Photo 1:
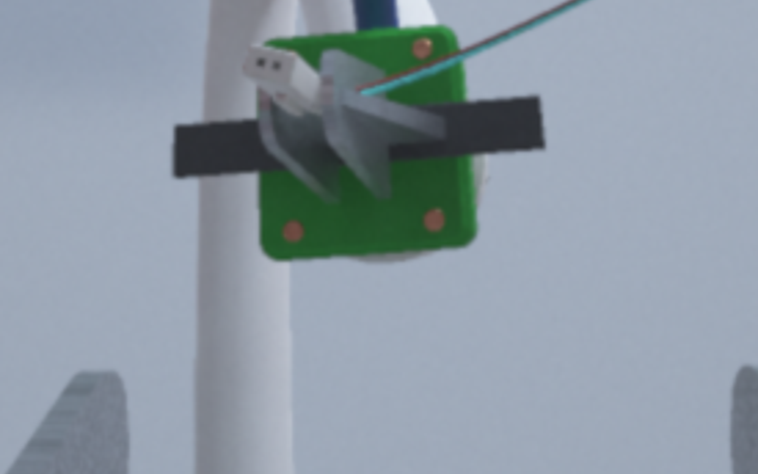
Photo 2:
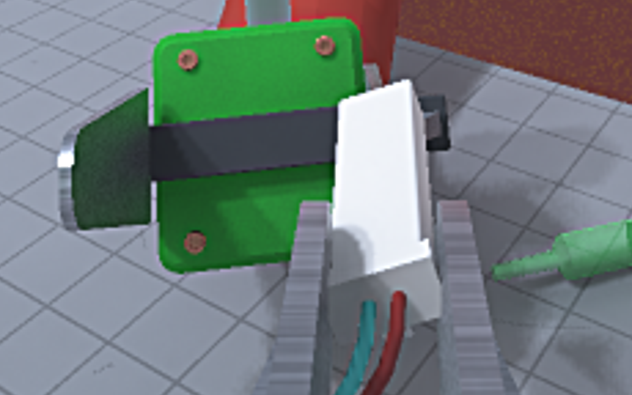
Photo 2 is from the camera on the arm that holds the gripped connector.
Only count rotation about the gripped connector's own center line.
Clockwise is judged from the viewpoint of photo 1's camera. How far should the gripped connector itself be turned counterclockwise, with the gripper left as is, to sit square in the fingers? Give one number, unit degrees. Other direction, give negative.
18

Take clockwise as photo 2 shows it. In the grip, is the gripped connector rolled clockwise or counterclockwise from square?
counterclockwise
